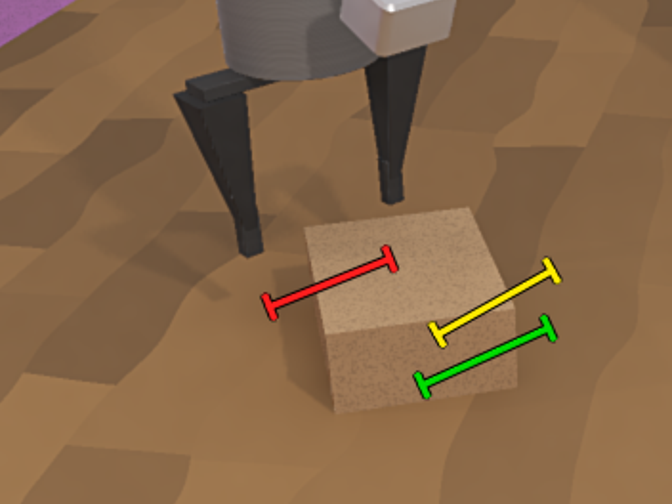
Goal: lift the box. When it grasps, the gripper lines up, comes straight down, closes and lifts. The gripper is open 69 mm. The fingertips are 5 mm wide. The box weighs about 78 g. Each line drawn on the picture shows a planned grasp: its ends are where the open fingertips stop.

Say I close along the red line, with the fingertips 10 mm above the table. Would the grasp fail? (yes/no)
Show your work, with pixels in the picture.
Open fingertips: (269, 306) and (389, 258)
Way in: clear.
The fingers overlap it by 30 mm from their tips.
They meet a corner or a slope.
That's too steep for friction to hold.
Answer: yes
